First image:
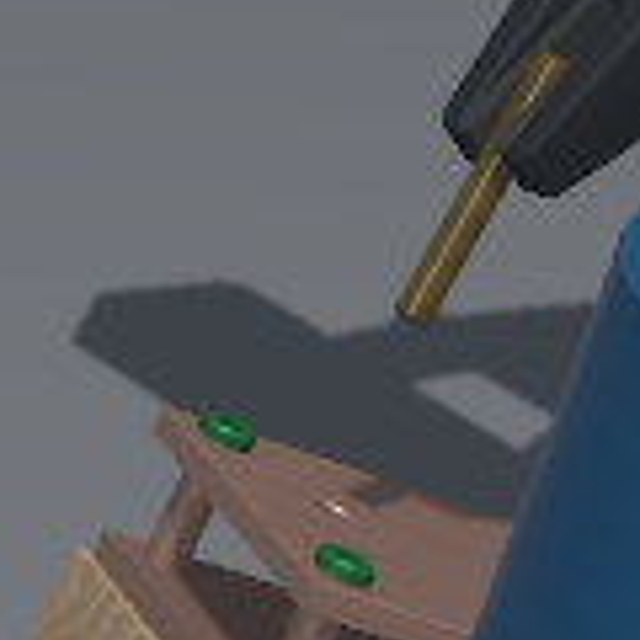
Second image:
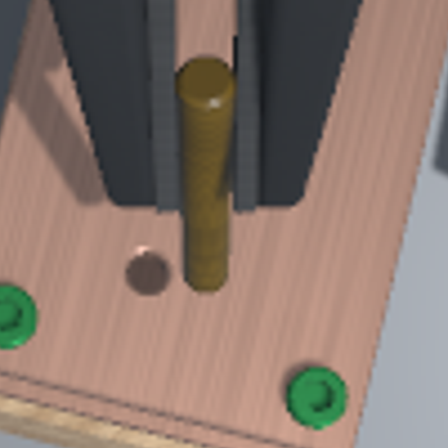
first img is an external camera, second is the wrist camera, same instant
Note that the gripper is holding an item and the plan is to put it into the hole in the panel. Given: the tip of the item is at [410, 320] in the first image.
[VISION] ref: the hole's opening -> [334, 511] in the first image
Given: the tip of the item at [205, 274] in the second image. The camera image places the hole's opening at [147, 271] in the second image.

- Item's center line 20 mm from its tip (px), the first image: [500, 160]
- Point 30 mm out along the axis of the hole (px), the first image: [451, 273]
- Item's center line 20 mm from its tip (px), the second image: [205, 167]
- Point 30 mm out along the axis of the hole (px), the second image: [178, 196]
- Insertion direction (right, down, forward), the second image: [-0.13, 0.04, 0.99]
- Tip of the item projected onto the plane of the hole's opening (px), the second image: [176, 324]
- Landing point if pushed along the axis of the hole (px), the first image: [314, 516]
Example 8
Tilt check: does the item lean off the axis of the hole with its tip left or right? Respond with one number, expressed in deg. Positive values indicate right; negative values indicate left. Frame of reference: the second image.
+7
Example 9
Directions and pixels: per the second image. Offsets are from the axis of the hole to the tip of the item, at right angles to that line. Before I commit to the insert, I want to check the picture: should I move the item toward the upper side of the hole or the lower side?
Move it toward the upper side in the picture.
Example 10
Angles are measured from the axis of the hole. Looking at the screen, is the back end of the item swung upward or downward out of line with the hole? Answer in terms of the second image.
upward
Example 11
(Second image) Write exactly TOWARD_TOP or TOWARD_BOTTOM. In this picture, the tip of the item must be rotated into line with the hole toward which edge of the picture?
TOWARD_TOP
